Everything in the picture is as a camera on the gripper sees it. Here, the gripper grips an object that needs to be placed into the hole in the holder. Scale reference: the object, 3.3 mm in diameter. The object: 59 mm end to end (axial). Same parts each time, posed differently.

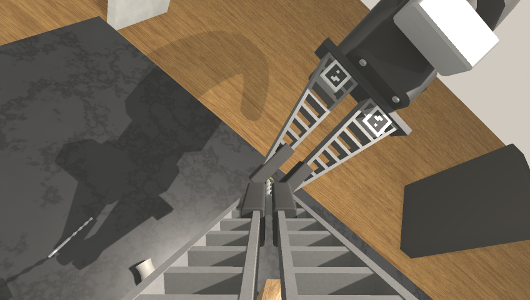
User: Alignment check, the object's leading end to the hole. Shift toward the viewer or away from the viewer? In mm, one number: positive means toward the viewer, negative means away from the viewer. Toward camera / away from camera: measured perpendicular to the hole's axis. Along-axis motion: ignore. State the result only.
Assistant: -7.8
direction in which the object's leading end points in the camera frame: [0.01, -0.15, 0.99]

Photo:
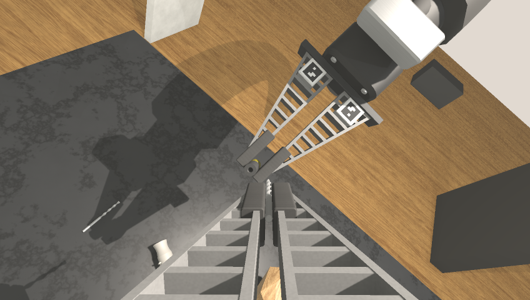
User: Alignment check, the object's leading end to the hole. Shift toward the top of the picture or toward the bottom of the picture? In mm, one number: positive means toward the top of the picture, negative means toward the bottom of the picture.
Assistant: 0.7
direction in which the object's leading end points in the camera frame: [0.01, -0.15, 0.99]

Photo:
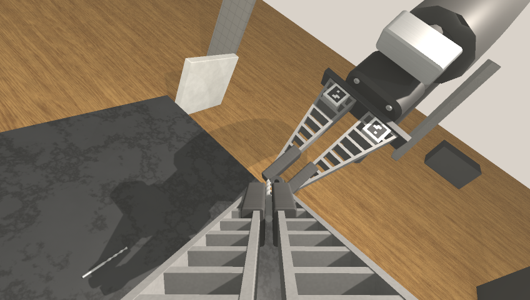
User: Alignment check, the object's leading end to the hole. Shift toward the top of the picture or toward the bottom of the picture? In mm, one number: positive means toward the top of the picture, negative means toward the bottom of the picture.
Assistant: 1.4
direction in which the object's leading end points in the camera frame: [0.01, -0.15, 0.99]

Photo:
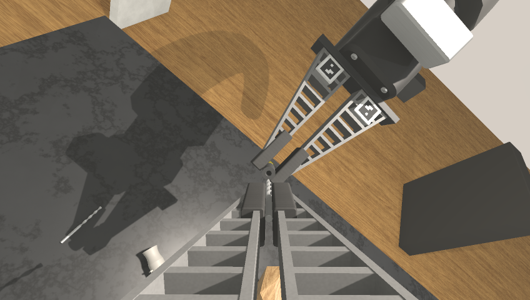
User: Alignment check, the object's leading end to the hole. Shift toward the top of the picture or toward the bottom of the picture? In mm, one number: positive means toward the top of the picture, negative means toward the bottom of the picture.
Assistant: 0.0
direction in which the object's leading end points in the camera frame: [0.01, -0.15, 0.99]

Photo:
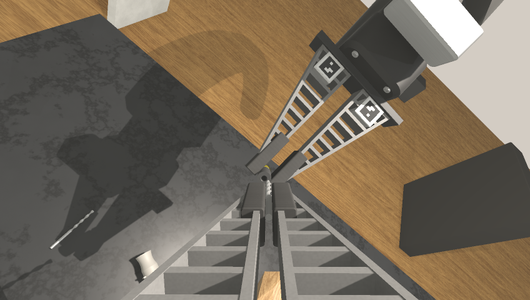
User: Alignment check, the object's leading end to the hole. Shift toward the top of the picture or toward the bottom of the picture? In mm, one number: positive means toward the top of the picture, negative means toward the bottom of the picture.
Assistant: -0.2
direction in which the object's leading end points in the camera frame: [0.01, -0.13, 0.99]

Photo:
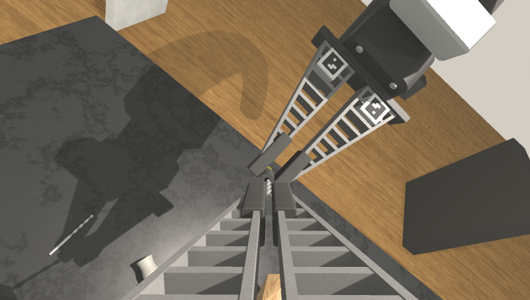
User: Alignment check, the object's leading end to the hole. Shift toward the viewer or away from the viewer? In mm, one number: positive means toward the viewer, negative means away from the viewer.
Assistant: -0.3
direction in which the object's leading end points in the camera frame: [0.01, -0.15, 0.99]
